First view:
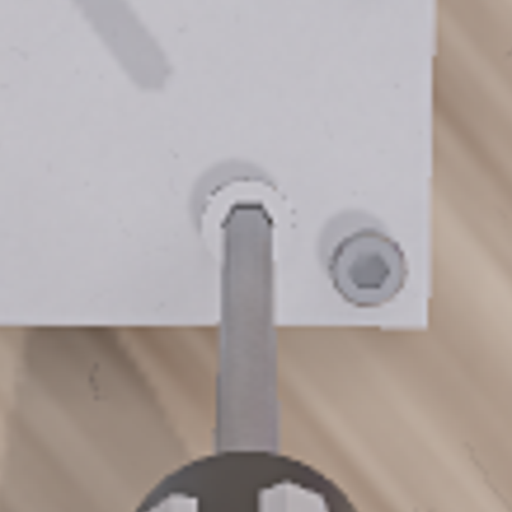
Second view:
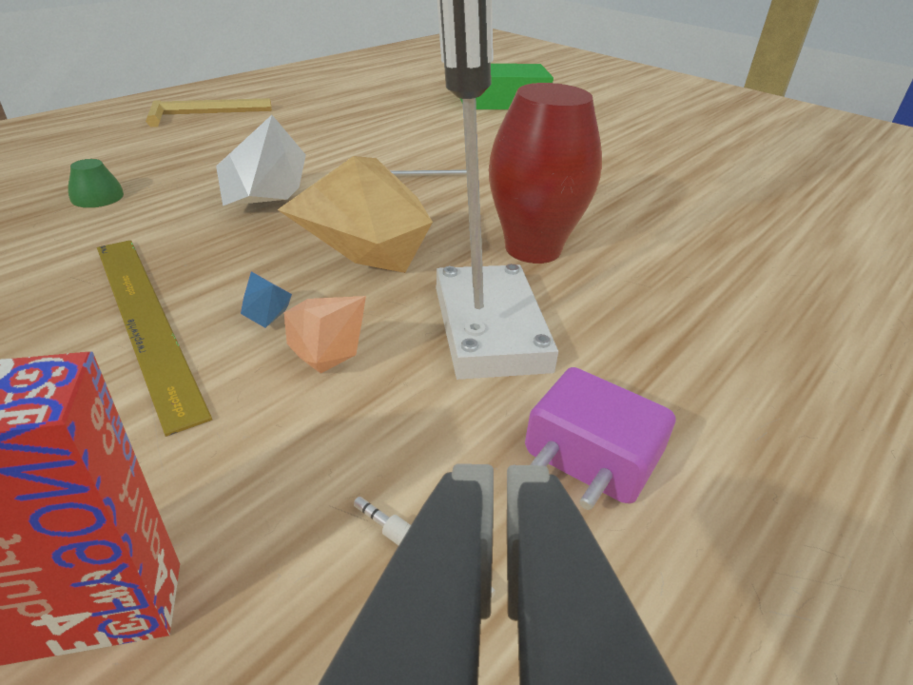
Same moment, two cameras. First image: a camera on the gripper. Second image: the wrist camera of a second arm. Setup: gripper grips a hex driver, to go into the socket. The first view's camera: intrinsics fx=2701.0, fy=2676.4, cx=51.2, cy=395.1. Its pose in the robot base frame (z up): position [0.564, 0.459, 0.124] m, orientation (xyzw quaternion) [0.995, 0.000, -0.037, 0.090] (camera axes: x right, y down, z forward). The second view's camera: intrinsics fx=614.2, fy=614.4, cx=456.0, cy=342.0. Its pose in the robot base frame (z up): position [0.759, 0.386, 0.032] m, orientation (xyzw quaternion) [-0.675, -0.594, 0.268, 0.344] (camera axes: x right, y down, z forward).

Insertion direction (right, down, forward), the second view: [-0.05, 0.78, 0.62]
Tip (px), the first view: [248, 228]
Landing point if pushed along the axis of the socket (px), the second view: [477, 326]
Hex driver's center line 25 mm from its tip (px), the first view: [247, 301]
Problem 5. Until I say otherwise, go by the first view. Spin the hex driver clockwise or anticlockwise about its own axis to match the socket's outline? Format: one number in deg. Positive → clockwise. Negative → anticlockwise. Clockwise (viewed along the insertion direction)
0
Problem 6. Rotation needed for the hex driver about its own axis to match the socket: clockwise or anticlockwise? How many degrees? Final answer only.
0°
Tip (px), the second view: [479, 306]
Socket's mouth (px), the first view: [247, 225]
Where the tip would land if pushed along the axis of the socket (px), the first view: [248, 216]
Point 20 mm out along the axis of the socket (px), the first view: [247, 253]
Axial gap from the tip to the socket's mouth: 9.8 mm
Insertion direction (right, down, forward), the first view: [0.07, -0.18, 0.98]
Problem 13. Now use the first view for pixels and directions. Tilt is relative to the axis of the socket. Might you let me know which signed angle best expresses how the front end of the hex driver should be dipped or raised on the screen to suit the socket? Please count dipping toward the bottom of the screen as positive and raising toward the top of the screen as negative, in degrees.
+6°
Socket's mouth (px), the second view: [475, 326]
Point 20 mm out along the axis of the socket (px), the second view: [478, 285]
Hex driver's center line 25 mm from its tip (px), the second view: [476, 252]
